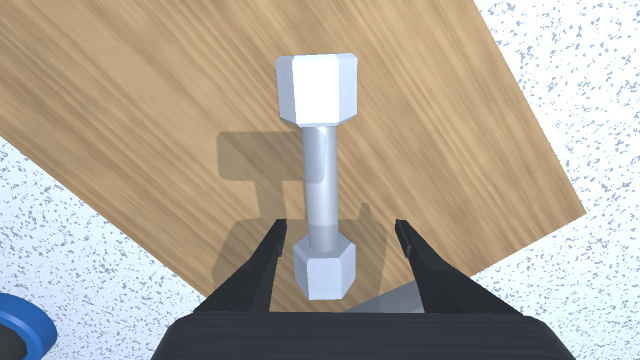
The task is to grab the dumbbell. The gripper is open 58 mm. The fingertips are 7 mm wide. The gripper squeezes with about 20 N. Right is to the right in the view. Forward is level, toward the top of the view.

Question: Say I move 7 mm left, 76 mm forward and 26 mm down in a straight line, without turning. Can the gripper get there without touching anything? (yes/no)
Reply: yes
